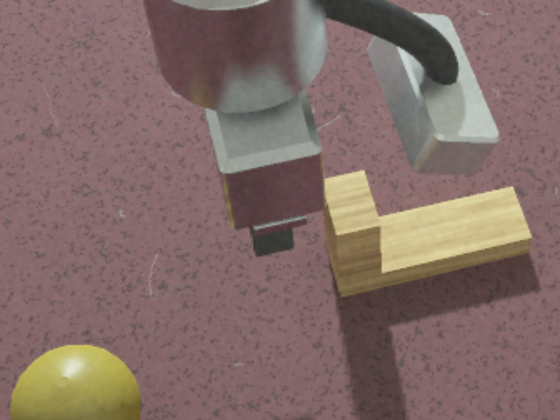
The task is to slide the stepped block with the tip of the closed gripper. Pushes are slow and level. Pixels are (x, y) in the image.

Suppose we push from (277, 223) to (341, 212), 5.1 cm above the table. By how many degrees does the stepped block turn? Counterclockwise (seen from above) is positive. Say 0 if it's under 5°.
0
